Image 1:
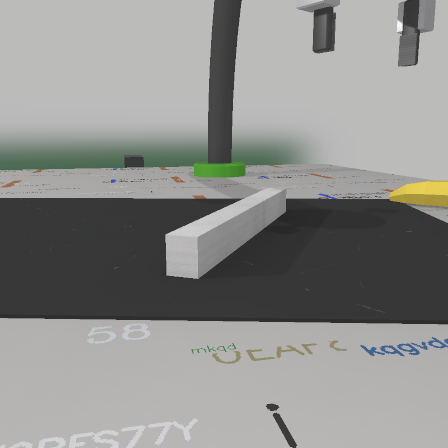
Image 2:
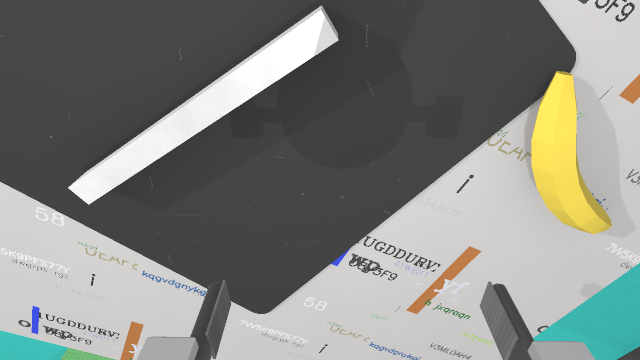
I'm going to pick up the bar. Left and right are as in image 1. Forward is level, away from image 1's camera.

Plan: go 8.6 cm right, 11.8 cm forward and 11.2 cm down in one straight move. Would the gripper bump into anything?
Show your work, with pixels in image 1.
Path of the gripper's tip: (369, 59) to (411, 188)
Height above the table: 12.5 cm to 1.4 cm
Nothing is in the way.
Answer: No.
